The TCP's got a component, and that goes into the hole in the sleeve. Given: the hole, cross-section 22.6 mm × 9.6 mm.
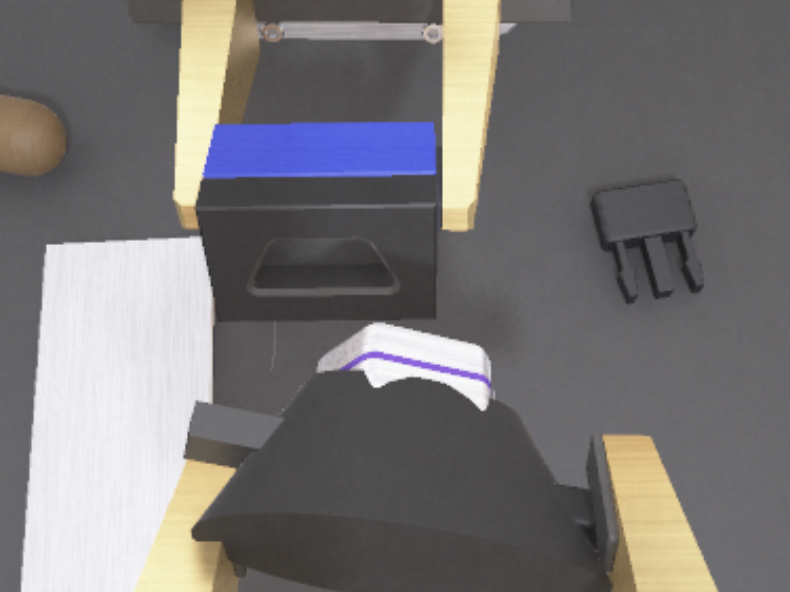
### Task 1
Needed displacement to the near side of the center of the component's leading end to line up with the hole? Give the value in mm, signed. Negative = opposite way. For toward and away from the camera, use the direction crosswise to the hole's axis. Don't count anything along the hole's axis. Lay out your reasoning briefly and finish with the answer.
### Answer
Leading end at x=417, y=357, hole at x=321, y=267
Gap along the axis ≈ 37.4 mm
Pushed straight in, it lands at x=416, y=177
Its miss has a component of 95.6 px to the near side
Scale that way ≈ 5.49 px/mm
Offset = 95.6 / 5.49 = 17.4 mm
=> -17.4
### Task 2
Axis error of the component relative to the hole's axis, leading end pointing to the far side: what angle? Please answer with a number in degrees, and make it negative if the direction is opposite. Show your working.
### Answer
Leading end at x=417, y=357
20 mm back along its center line: x=415, y=502
If it were straight, that would be at x=419, y=489
The difference has a component of 13.9 px to the far side
At about 5.93 px/mm, that's 13.9 / 5.93 = 2.3 mm
Its rear end leans asin(2.3 / 20) = 7° that way, so its leading end points to the near side
=> -7
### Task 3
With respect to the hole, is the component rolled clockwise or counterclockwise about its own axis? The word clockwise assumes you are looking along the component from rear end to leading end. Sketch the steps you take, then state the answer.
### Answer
Across its leading end, its midline runs from x=332, y=338 to x=499, y=375
Matched to the hole, that would run from x=330, y=357 to x=506, y=357
So it's rolled about 19° clockwise
=> clockwise
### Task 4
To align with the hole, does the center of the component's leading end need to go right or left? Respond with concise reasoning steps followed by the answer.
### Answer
Leading end at x=417, y=357, hole at x=321, y=267
Gap along the axis ≈ 37.4 mm
Pushed straight in, it lands at x=416, y=177
Its miss has a component of 90.1 px right
Scale that way ≈ 6.7 px/mm
Offset = 90.1 / 6.7 = 13.4 mm
=> left
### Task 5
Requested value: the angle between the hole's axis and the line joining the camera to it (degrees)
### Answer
39 degrees
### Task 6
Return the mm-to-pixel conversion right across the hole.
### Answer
6.5
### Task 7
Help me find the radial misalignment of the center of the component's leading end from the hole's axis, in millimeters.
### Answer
22.0 mm
